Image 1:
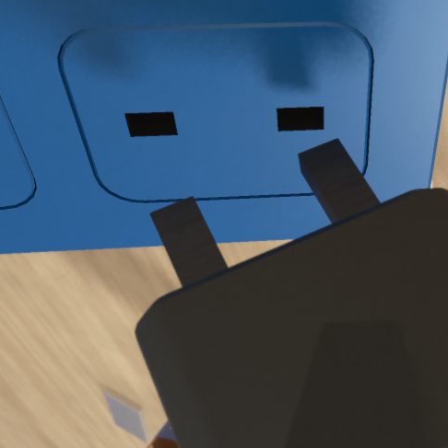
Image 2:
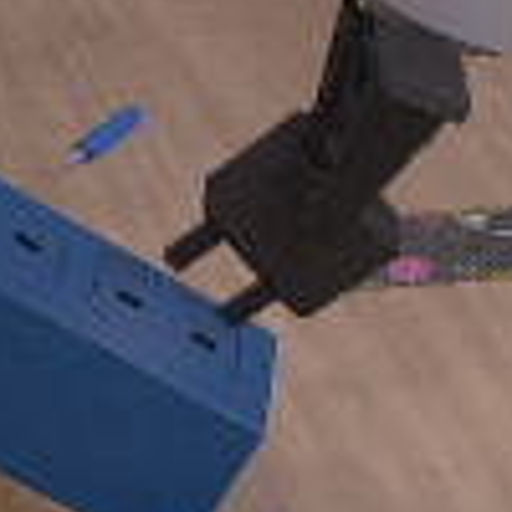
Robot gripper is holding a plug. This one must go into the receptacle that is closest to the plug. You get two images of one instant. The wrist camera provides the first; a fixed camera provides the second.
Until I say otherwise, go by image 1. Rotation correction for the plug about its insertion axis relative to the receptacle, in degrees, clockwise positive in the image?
+5.8
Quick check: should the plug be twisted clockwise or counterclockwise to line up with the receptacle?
clockwise
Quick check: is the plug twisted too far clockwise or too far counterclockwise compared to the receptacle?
counterclockwise
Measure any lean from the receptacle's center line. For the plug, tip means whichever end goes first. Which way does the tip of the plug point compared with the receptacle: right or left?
Left
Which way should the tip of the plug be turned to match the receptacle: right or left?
Right
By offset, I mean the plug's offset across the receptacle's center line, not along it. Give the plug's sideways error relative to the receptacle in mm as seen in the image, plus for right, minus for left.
+2.9 mm
